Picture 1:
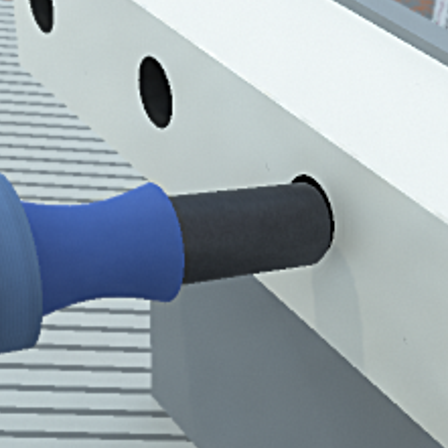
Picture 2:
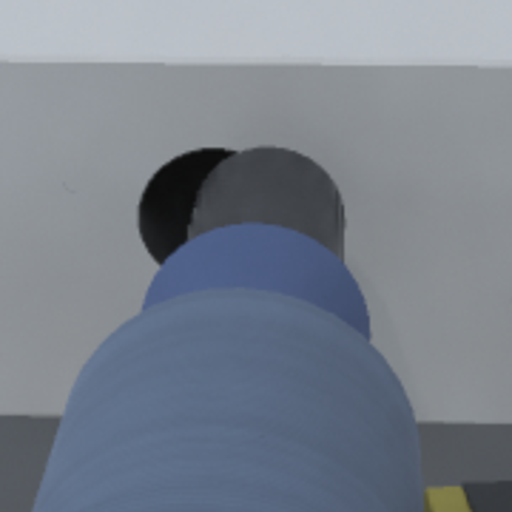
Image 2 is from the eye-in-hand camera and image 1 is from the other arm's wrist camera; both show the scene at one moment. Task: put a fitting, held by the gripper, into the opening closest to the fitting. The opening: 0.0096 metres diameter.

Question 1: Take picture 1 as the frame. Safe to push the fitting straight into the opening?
No. Swing the fitting's rear end 7 degrees down in the image, pivoting on its leading end. Move the fitting 1 mm up in the image and 4 mm farther from the camera. Then guide it straight in.
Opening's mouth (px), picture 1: (309, 215)
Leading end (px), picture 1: (308, 223)
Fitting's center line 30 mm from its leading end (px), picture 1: (57, 256)
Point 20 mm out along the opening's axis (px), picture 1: (162, 256)
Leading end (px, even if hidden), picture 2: (269, 216)
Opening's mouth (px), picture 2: (213, 217)
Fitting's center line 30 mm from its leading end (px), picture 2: (243, 415)
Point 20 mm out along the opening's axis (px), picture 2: (215, 368)
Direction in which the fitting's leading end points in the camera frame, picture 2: [0.12, -0.31, 0.94]
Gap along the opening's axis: 3 mm
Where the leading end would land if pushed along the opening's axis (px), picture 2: (268, 197)
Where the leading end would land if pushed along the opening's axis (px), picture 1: (328, 218)
